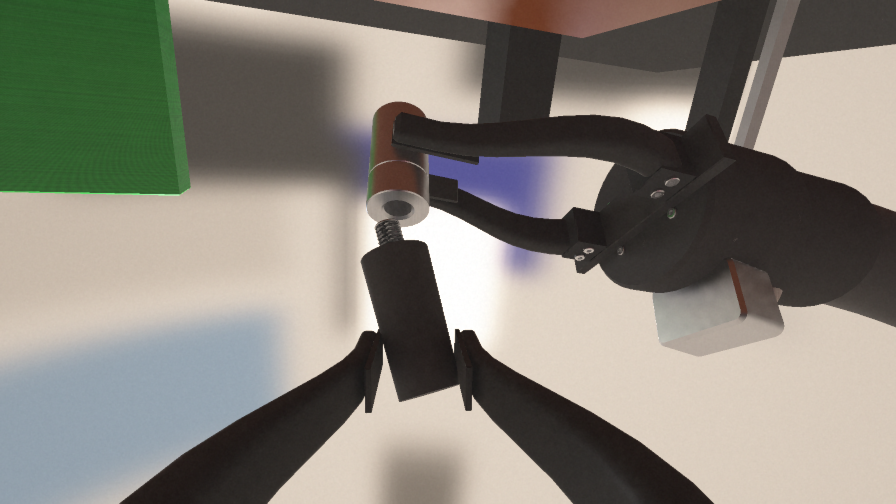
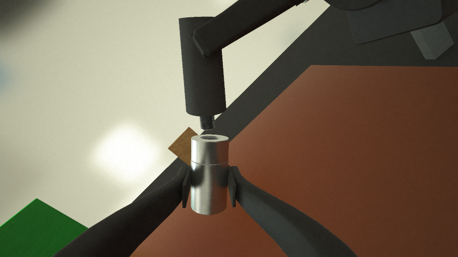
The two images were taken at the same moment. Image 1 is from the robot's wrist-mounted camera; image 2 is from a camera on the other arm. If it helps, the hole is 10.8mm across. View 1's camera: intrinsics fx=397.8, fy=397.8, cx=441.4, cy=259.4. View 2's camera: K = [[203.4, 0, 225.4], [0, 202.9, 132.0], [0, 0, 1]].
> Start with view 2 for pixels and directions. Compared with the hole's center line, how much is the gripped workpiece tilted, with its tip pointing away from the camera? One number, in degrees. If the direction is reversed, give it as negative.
+16

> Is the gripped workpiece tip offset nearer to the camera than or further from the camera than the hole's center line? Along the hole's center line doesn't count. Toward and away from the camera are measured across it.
further

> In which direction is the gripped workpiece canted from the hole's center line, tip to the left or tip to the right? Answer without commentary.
right

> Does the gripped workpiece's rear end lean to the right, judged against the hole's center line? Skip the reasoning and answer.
no
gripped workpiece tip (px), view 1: [386, 224]
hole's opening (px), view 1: [397, 210]
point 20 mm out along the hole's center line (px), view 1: [396, 255]
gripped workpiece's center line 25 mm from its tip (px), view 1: [402, 285]
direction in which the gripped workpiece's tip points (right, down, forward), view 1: [-0.27, -0.91, 0.32]
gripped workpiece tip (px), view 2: [207, 127]
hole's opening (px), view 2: [210, 137]
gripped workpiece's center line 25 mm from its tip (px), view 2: [204, 90]
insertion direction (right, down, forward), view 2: [-0.03, 0.99, 0.16]
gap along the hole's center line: 6.0 mm
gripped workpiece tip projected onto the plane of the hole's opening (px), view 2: [207, 136]
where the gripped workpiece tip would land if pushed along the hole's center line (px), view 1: [387, 211]
